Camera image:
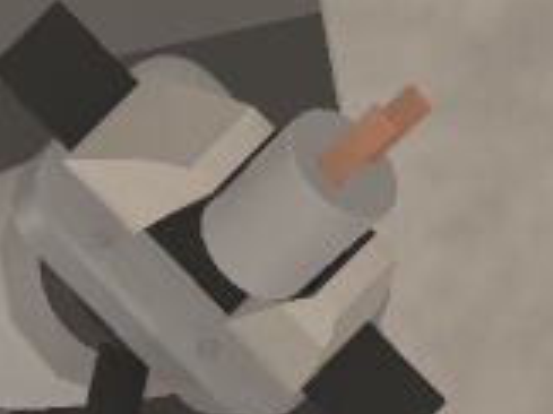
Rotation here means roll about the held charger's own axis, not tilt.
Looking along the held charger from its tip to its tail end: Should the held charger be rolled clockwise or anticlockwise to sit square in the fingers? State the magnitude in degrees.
anticlockwise, 12.6°
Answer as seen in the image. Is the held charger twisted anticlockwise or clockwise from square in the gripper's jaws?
clockwise
